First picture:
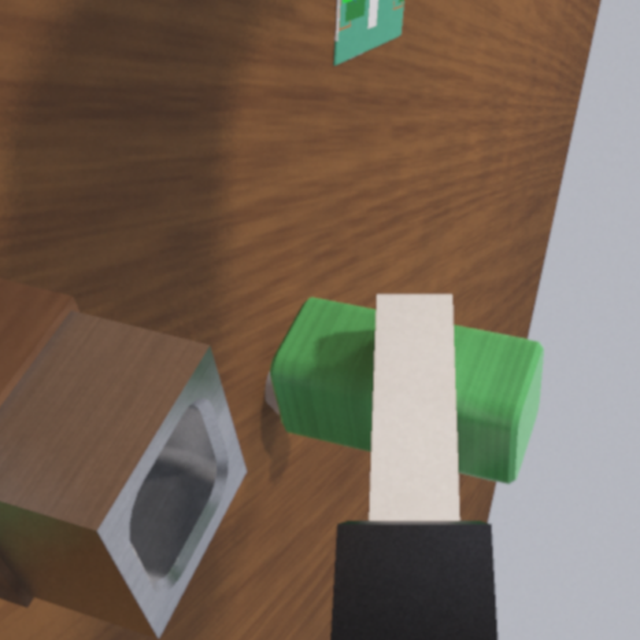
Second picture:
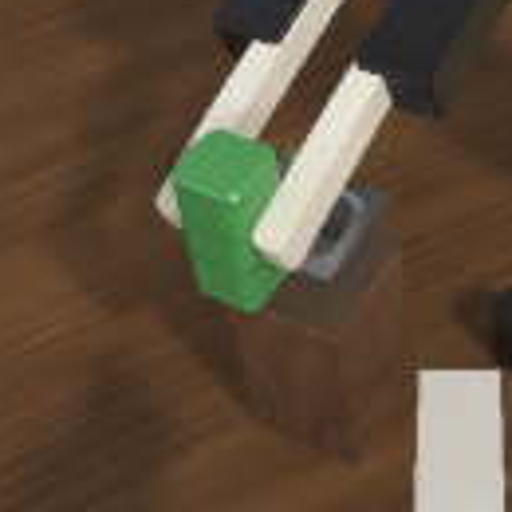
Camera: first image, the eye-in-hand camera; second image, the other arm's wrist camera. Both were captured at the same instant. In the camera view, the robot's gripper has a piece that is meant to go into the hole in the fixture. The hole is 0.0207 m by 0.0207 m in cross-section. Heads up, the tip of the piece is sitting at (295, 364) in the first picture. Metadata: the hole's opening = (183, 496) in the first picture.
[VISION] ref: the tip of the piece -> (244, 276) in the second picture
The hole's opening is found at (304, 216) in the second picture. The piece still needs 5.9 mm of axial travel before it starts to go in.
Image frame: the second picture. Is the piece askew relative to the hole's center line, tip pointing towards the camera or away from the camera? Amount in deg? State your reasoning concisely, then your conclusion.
Tip at (244, 276)
30 mm back along its center line: (225, 180)
If it were straight, that would be at (222, 177)
The difference has a component of 3.4 px towards the camera
At about 3.49 px/mm, that's 3.4 / 3.49 = 1.0 mm
Its tail end leans asin(1.0 / 30) = 2° that way, so its tip points away from the camera
=> 2° away
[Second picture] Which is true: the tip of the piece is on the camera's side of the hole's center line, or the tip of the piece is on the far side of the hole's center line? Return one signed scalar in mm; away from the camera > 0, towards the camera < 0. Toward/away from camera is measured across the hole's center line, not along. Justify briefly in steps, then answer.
The second picture: tip at (244, 276), hole at (304, 216)
The first picture: tip at (295, 364), hole at (183, 496)
Let g be the gap along the axis, d the offset away from the second picture's camera, and s the offset to the right in the second picture
s ≈ -15.6 mm
In the second picture it looks -10.9 mm out along the axis: 0.7 g + 0.72 d + 0.03 s = -10.9
In the first picture it looks -23.2 mm across the axis (down is positive): 0.98 d + 0.22 s = -23.2
Solving: g = 5.8 mm, d = -20.2 mm
=> -20.2
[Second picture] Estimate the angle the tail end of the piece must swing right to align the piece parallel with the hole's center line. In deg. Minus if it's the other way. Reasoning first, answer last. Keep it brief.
Tip at (244, 276)
30 mm back along its center line: (225, 180)
If it were straight, that would be at (222, 177)
The difference has a component of 3.3 px right
At about 5.21 px/mm, that's 3.3 / 5.21 = 0.6 mm
Its tail end leans asin(0.6 / 30) = 1° that way, so its tip points left
=> -1
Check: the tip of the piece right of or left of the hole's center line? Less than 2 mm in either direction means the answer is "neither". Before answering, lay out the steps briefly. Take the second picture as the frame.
Tip at (244, 276), hole at (304, 216)
Gap along the axis ≈ 5.9 mm
Pushed straight in, it lands at (248, 294)
Its miss has a component of 69.3 px left
Scale that way ≈ 4.45 px/mm
Offset = 69.3 / 4.45 = 15.6 mm
=> left
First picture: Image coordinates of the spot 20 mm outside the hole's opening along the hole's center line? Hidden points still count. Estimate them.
(320, 536)
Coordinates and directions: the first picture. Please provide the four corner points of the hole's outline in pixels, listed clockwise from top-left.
(201, 391), (229, 478), (166, 597), (126, 519)
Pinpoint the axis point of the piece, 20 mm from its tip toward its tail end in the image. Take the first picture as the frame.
(424, 392)
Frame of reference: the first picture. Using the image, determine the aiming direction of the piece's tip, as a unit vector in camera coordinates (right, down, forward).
[-0.94, -0.22, 0.25]
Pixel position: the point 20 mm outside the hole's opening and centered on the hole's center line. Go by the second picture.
(295, 153)
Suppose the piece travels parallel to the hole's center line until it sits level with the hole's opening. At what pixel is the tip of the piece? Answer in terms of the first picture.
(259, 355)
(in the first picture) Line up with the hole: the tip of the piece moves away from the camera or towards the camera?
towards
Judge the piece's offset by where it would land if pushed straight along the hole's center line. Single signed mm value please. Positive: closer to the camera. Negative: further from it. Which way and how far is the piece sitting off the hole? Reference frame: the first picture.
-12.8
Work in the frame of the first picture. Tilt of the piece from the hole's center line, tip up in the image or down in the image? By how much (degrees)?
2° down
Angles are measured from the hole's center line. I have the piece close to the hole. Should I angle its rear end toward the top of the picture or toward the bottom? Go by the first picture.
Bottom
